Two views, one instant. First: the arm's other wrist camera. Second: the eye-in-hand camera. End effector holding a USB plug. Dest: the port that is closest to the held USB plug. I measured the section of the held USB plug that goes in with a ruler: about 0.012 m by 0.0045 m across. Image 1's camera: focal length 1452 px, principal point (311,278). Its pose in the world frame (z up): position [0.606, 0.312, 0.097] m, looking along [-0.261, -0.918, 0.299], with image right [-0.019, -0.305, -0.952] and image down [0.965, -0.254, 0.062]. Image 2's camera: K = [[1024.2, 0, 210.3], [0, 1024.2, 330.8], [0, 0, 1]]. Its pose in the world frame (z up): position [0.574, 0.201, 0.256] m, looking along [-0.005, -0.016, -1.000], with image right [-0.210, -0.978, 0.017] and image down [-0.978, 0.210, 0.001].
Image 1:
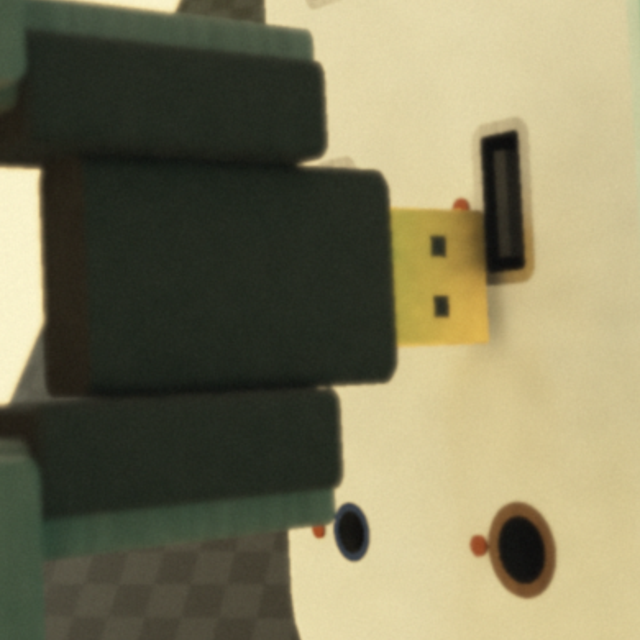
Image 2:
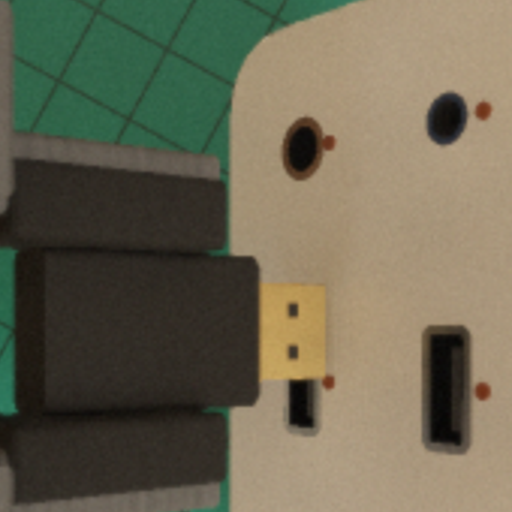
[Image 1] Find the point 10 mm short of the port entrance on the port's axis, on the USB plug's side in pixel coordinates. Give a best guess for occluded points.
(418,198)
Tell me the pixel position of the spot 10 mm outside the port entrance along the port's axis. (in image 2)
(243,382)
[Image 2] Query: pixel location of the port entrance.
(302,380)
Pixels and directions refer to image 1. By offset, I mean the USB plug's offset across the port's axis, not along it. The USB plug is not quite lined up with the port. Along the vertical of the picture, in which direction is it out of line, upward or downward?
Downward
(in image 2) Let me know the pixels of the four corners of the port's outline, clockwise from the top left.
(289,333), (315,333), (314,428), (289,425)
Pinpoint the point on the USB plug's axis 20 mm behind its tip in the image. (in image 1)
(292,278)
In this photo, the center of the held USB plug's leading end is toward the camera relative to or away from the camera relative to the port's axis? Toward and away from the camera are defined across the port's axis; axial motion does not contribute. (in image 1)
Away
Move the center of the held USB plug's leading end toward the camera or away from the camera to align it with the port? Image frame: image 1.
Toward
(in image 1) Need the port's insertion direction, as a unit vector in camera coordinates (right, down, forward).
[0.80, 0.00, 0.59]
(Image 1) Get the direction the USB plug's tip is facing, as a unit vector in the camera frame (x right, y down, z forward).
[0.80, 0.00, 0.60]
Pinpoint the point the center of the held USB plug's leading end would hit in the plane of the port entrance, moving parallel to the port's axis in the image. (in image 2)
(320,331)
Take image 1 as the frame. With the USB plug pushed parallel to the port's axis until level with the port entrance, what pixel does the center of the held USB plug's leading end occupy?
(479,278)
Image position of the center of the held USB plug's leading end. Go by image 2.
(314,331)
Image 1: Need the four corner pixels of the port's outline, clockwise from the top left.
(479,137), (518,128), (526,269), (487,273)
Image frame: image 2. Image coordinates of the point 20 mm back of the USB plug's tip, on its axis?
(189,331)
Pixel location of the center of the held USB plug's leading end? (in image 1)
(470,278)
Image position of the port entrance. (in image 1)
(502,202)
